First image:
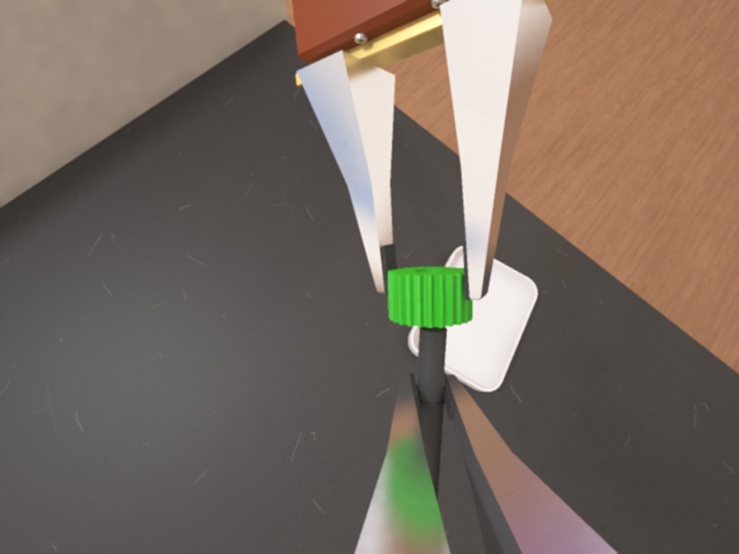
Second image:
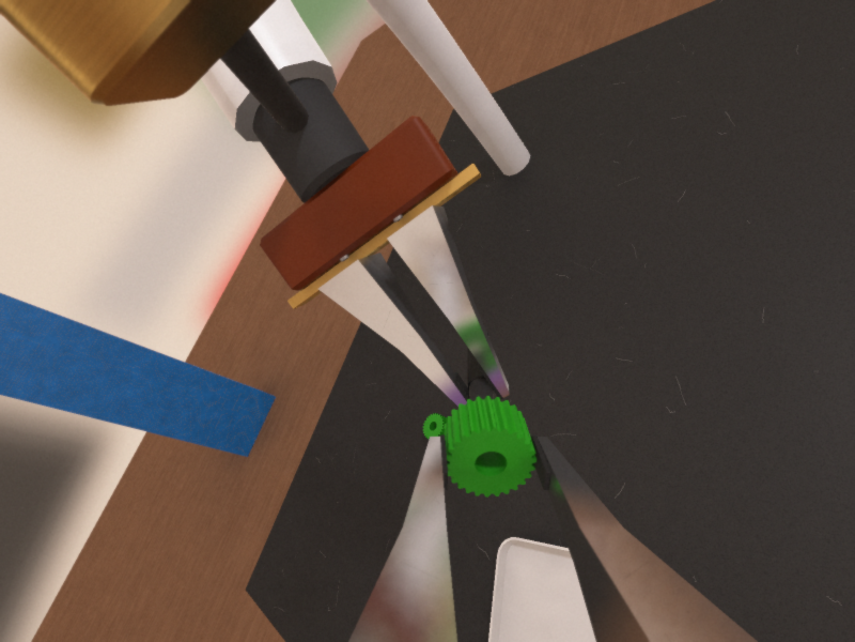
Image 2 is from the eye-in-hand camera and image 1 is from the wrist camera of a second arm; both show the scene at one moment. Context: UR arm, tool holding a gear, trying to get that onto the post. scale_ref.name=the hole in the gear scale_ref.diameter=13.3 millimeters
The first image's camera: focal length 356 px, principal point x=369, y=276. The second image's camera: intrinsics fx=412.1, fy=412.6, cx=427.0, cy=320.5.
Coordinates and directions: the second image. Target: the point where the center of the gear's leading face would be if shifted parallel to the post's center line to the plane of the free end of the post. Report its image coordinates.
x=484, y=421

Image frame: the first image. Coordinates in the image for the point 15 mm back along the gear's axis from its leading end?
x=429, y=284

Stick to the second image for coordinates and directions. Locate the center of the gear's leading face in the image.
x=484, y=429

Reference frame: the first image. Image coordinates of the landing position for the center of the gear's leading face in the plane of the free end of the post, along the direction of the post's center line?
x=429, y=330

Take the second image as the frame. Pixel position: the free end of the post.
x=483, y=428

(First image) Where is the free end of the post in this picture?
x=433, y=327

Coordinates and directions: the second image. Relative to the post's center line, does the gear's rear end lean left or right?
Right

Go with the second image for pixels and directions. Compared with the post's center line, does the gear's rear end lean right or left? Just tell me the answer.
Right

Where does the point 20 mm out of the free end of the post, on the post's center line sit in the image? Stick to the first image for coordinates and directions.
x=436, y=285

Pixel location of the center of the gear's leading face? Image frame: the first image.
x=430, y=317

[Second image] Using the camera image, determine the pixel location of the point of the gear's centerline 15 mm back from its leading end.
x=488, y=453

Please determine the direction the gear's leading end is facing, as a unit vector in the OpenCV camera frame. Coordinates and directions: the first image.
[0.03, 0.99, 0.12]

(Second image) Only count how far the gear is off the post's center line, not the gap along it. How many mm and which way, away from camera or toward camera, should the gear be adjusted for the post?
4 mm away from the camera.

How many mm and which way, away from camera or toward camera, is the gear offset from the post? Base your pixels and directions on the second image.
4 mm toward the camera.

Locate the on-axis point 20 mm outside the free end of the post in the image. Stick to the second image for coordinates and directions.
x=485, y=458

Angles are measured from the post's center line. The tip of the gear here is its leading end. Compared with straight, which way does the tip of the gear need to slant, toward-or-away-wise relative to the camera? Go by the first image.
Away from the camera
